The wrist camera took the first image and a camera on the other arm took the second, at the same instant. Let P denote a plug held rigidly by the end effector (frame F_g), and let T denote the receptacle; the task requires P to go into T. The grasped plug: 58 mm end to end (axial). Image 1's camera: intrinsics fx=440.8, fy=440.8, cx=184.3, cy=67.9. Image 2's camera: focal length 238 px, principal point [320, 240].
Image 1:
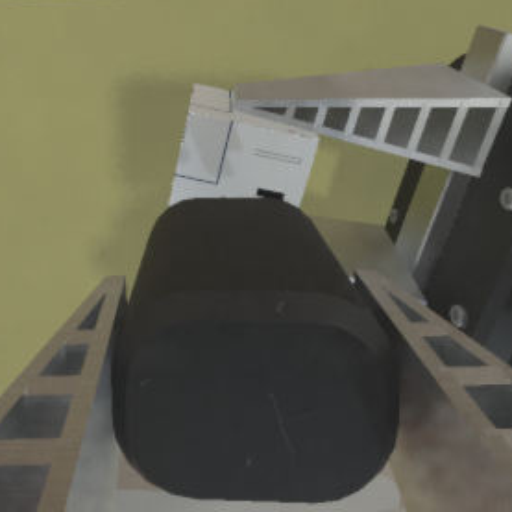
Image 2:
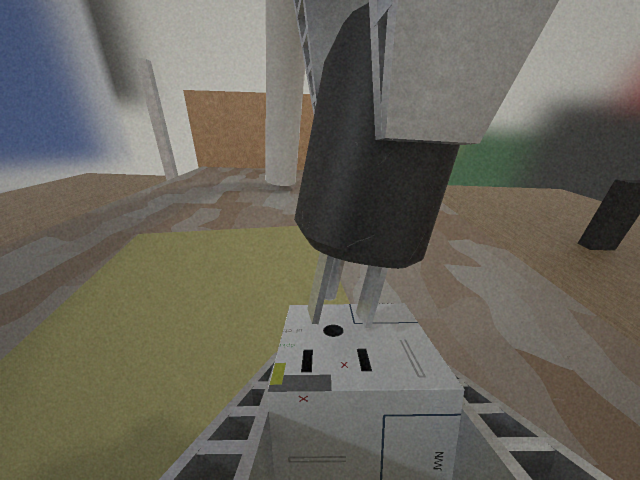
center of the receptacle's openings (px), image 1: [245, 211]
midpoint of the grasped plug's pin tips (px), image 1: [228, 224]
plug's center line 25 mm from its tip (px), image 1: [235, 273]
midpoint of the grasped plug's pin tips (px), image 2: [332, 308]
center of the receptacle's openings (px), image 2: [334, 344]
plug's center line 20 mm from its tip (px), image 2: [350, 233]
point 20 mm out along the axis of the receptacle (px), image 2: [333, 267]
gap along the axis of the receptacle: 7.3 mm
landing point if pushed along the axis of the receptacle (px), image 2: [332, 333]
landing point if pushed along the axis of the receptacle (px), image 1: [228, 208]
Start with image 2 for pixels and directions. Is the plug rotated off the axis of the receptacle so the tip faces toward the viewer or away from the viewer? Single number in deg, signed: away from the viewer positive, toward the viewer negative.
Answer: -1
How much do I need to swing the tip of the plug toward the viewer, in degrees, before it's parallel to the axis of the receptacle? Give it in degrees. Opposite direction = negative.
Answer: -1
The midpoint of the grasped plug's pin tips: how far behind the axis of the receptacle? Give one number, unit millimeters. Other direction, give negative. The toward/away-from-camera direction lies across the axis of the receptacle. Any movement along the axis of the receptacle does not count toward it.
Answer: 4.6
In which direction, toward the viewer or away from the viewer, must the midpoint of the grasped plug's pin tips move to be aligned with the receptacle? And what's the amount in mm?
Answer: 4.6 mm toward
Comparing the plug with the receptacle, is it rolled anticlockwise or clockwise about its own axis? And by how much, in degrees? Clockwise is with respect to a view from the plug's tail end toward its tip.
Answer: 13 degrees anticlockwise
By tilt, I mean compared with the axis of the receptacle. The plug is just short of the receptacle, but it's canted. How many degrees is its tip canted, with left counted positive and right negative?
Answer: +13°
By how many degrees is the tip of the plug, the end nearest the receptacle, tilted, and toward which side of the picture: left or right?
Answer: 13° to the left
